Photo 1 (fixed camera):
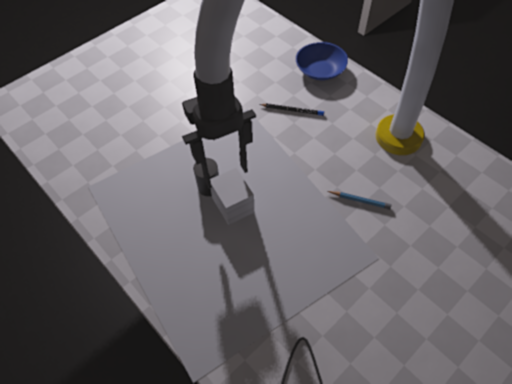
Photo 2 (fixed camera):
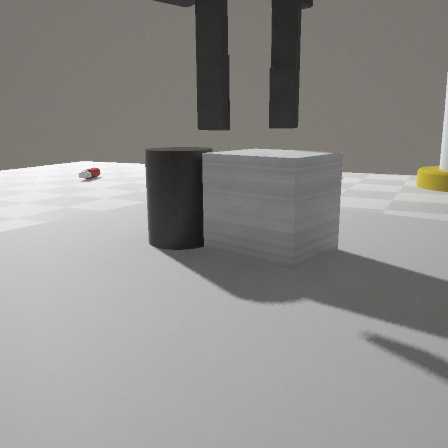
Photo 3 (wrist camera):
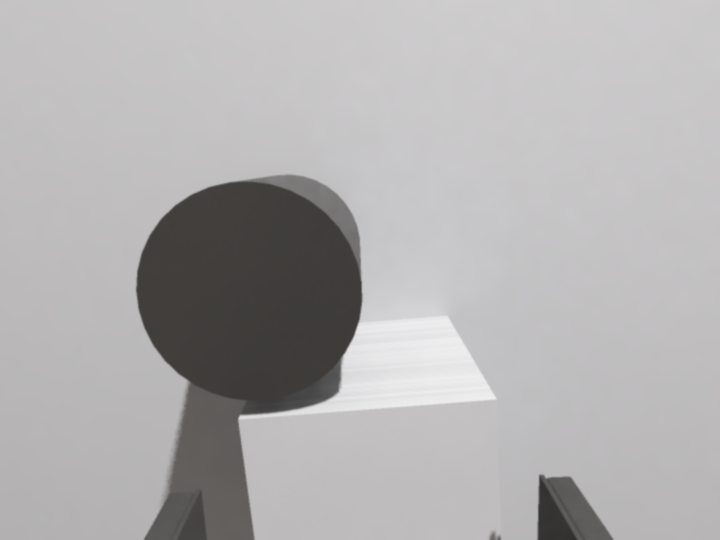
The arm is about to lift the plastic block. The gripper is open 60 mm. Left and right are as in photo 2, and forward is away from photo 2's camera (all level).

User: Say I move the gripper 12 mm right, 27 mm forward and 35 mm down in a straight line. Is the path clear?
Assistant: No
